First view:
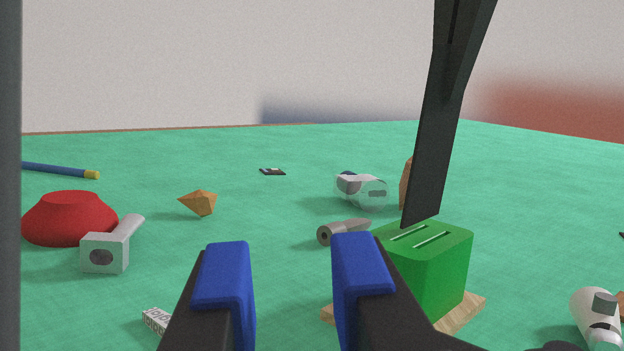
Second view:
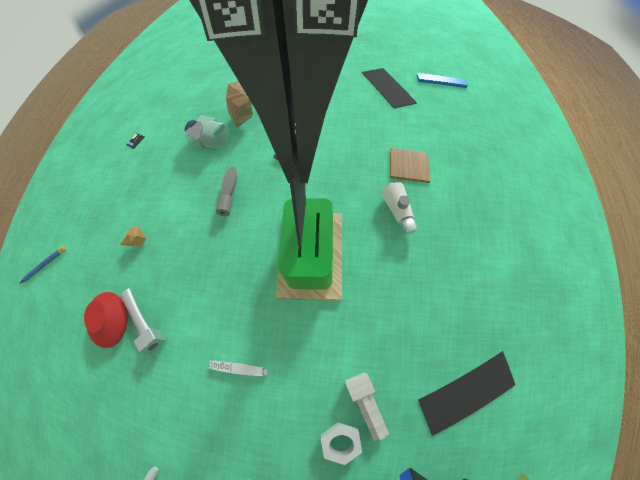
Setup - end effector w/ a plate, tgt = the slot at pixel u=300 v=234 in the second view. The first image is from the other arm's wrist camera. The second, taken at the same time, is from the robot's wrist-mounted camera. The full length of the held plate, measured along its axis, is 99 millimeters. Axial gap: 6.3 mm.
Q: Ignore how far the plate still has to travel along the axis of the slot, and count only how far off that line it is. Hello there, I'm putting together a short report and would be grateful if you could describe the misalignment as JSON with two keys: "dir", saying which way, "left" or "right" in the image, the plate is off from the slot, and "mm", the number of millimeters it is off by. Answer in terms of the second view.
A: {"dir": "right", "mm": 3.4}
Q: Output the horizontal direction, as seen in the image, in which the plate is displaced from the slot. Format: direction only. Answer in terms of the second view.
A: right
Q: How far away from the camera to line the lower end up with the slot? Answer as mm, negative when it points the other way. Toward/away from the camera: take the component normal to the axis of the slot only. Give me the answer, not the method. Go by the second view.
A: -5.1
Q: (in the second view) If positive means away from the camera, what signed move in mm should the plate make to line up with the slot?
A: -5.1 mm
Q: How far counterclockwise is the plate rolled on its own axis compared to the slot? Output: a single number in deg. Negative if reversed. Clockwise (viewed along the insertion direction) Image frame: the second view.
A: -3
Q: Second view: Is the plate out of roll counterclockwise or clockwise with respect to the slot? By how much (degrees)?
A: clockwise, 3°
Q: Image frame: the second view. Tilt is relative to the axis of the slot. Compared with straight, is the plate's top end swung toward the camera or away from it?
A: The top end is swung toward the camera.
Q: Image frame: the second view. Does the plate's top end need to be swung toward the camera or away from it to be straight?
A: The top end needs to be swung away from the camera.
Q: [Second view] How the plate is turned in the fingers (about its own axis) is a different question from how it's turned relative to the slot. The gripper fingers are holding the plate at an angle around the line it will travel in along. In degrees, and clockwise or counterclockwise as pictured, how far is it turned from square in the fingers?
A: 2 degrees, clockwise
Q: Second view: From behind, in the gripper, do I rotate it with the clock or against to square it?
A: against
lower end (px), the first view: [419, 220]
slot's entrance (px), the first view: [410, 232]
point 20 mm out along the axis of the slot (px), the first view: [415, 198]
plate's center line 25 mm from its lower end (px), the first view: [428, 180]
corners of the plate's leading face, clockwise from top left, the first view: [399, 228], [435, 213], [438, 214], [402, 229]
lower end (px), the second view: [302, 224]
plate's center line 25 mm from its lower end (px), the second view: [301, 211]
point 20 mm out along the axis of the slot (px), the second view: [297, 223]
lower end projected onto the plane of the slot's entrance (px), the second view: [303, 228]
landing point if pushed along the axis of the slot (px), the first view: [418, 231]
